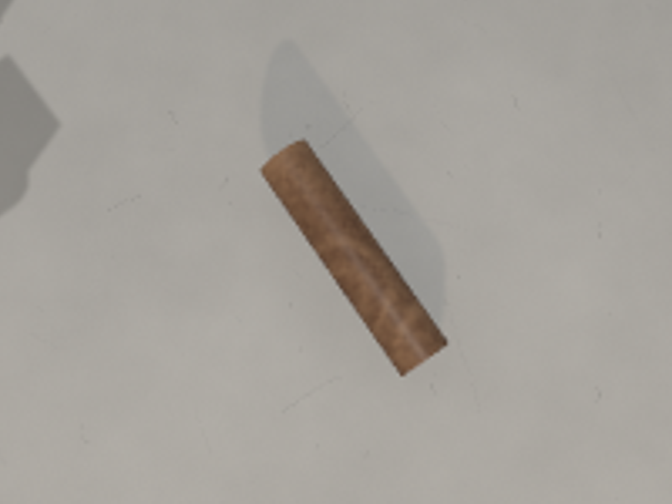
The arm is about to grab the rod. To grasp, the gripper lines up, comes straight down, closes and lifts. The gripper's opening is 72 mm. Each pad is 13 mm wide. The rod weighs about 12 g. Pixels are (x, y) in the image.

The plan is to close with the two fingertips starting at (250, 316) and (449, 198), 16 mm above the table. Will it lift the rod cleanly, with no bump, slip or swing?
No
